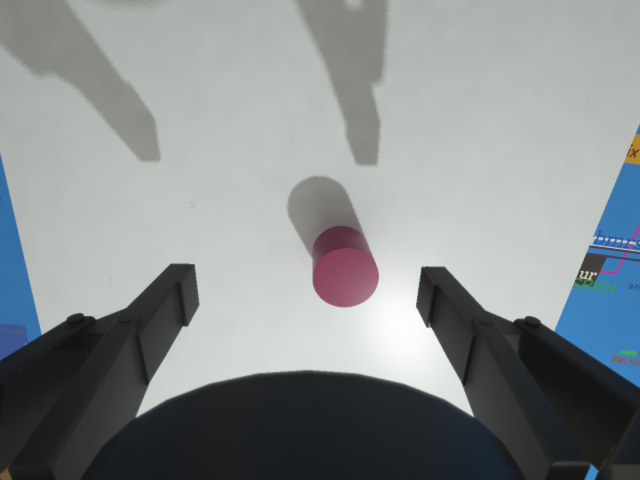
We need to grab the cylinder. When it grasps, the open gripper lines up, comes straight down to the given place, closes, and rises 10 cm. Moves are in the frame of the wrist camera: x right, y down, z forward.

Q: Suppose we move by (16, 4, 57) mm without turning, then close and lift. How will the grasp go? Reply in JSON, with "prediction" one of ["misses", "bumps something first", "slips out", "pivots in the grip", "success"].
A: {"prediction": "success"}

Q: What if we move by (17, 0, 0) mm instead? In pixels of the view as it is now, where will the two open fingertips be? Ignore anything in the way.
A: (234, 284) and (454, 286)

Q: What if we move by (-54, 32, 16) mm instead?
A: (99, 345) and (301, 346)

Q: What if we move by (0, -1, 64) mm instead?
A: (233, 270) and (389, 271)

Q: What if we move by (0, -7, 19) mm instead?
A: (210, 265) and (407, 267)

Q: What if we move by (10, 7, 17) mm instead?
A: (230, 295) and (428, 297)

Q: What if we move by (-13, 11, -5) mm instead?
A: (161, 310) and (390, 312)

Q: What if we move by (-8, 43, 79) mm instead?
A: (226, 334) and (373, 334)

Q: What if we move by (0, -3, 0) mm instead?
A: (197, 277) and (418, 279)
